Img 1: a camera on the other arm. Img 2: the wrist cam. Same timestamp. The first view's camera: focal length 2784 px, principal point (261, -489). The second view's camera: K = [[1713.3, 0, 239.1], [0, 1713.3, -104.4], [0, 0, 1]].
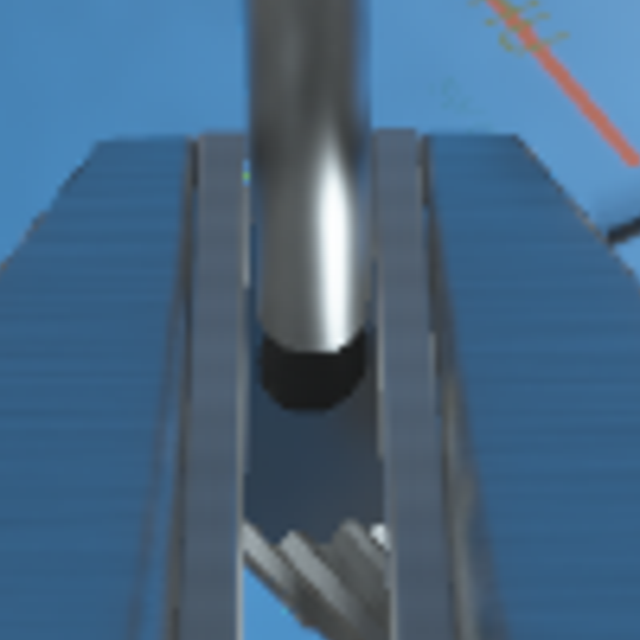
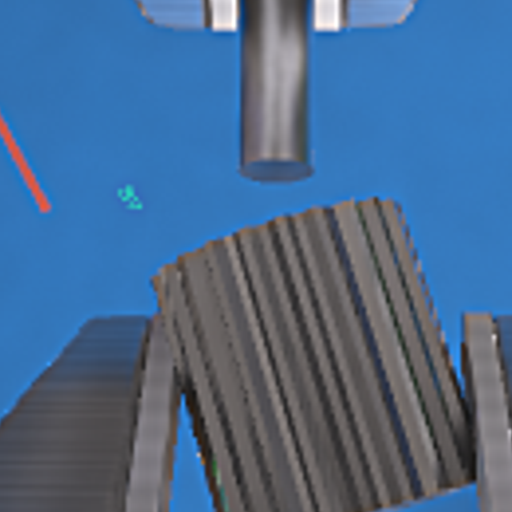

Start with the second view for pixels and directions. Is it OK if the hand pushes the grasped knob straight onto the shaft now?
No. Swing the grasped knob's back end 17° left and 5° towards the camera, pivoting on its leading end. Then guide it straight on.
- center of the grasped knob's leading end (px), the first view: (313, 356)
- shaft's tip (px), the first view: (312, 300)
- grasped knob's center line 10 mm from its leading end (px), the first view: (369, 429)
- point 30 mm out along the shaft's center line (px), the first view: (318, 574)
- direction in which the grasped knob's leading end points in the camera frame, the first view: [-0.31, -0.61, -0.73]
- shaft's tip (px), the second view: (276, 171)
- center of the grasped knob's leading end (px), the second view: (276, 243)
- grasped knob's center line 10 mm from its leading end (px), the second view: (317, 379)
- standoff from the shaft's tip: 5.5 mm
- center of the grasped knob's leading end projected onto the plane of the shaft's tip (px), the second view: (276, 171)
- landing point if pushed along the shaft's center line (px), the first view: (311, 300)

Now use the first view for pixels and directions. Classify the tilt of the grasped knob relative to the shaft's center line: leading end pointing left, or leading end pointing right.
left

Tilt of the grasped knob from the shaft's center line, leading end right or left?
left

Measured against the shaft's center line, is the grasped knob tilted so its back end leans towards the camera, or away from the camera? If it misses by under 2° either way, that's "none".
away

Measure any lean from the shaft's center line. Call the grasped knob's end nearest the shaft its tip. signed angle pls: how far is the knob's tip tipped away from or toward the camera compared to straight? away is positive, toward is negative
-6°
